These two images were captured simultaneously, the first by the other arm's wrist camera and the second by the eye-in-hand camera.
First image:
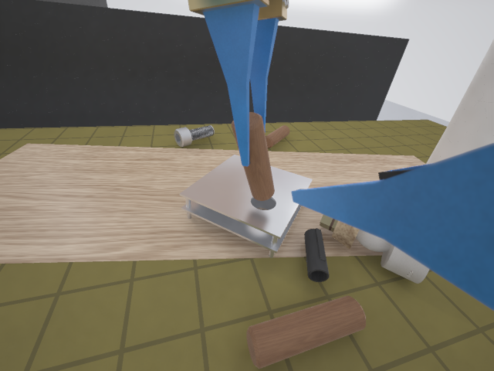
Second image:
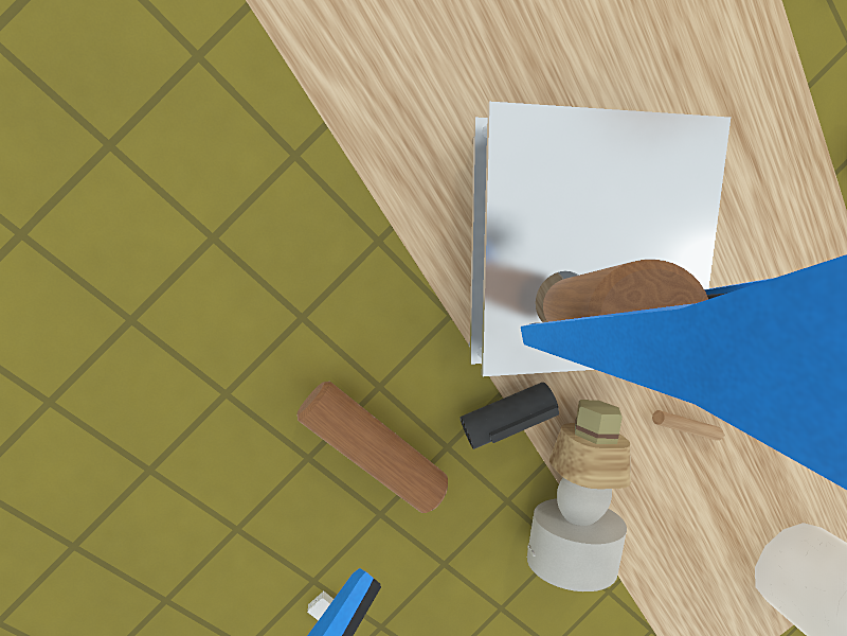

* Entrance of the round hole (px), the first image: (263, 201)
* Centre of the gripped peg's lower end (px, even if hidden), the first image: (263, 192)
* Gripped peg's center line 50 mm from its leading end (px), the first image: (254, 153)
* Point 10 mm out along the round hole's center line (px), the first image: (264, 193)
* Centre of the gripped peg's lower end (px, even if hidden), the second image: (571, 306)
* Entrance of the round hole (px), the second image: (563, 301)
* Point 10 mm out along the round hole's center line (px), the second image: (575, 304)
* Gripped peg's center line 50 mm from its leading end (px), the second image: (606, 310)
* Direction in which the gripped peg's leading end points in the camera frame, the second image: [0.17, -0.06, 0.98]
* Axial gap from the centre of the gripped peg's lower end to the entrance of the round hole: 14.1 mm
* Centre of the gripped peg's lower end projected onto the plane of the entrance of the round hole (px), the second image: (554, 301)
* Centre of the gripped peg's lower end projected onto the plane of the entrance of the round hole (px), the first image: (261, 204)
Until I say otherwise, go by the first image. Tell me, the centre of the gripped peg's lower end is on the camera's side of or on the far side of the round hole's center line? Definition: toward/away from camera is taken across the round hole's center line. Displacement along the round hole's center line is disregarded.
Camera's side
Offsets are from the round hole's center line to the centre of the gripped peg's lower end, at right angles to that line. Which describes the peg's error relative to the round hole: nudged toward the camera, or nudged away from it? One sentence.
It's nudged toward the camera.
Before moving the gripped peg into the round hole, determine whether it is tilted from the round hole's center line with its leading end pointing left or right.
Right
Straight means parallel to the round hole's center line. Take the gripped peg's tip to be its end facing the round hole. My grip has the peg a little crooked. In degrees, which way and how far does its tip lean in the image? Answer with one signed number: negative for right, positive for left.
-13.3°
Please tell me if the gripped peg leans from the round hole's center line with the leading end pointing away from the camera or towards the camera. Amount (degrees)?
Away, 17.0°
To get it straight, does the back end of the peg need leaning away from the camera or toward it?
Away from the camera
